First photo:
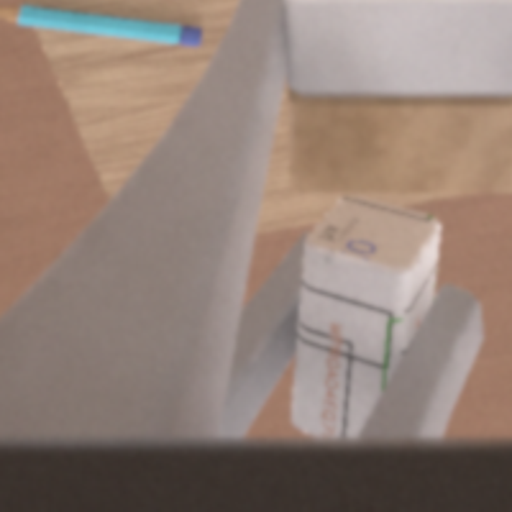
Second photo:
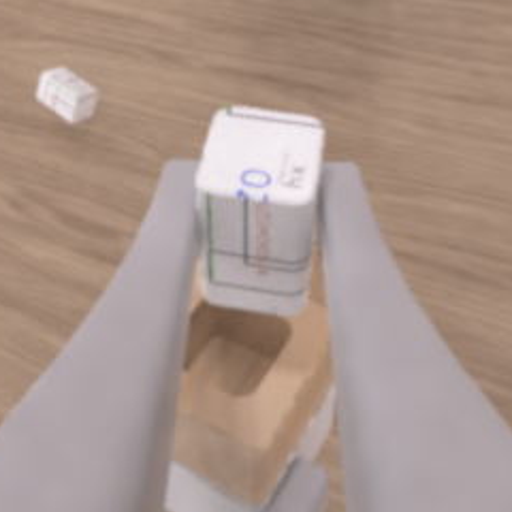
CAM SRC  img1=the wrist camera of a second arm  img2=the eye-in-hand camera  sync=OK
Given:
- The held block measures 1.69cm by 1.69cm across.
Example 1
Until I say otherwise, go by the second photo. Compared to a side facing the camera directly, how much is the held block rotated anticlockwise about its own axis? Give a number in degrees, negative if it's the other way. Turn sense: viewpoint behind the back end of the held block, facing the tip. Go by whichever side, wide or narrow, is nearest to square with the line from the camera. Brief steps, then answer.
Across its tip, its midline runs from (213, 258) to (307, 272)
Square to the camera, that would run from (212, 264) to (308, 266)
So it's rolled about 9° clockwise
Final answer: -9
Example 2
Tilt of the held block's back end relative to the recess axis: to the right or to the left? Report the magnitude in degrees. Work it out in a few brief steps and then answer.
Tip at (260, 265)
20 mm back along its center line: (261, 185)
If it were straight, that would be at (263, 167)
The difference has a component of 1.7 px to the left
At about 6.52 px/mm, that's 1.7 / 6.52 = 0.3 mm
Its back end leans asin(0.3 / 20) = 1° that way, so its tip points to the right
Final answer: left, 1 deg
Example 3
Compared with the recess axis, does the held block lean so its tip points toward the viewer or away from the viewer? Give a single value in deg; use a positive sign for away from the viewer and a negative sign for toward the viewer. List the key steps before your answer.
If it were straight, the held block would be seen about 45° from end-on
It's seen about 34° from end-on
Its back end leans 45 - 34 = 11° toward the viewer, so its tip points away from the viewer
Final answer: 11
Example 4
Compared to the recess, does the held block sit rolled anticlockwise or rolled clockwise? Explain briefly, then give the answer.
Across its tip, its midline runs from (213, 258) to (307, 272)
Matched to the recess, that would run from (219, 244) to (302, 287)
So it's rolled about 20° anticlockwise
Final answer: anticlockwise
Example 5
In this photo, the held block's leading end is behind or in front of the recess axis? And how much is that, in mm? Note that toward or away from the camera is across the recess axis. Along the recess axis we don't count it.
in front, 1.2 mm
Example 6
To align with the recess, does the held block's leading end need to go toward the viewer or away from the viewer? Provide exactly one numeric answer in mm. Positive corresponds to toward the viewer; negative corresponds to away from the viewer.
-1.2
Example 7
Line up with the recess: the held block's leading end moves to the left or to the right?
left
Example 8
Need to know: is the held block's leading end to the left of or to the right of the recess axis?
right
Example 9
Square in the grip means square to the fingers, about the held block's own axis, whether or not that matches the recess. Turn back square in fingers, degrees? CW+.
-9°
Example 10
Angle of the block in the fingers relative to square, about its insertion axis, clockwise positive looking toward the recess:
+9°
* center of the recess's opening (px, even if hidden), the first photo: (407, 124)
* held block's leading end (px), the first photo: (374, 229)
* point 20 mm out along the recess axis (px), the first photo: (407, 244)
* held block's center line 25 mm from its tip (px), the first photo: (361, 390)
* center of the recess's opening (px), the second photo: (229, 340)
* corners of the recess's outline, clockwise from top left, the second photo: (213, 285), (298, 325), (247, 404), (156, 356)
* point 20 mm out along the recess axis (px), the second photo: (230, 253)
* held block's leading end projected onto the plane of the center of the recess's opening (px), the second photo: (257, 346)
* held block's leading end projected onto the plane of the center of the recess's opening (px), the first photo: (373, 118)
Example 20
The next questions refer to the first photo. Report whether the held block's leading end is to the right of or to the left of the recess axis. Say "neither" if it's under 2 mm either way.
left
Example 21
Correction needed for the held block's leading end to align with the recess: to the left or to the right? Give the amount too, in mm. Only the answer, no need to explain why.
right, 4.9 mm
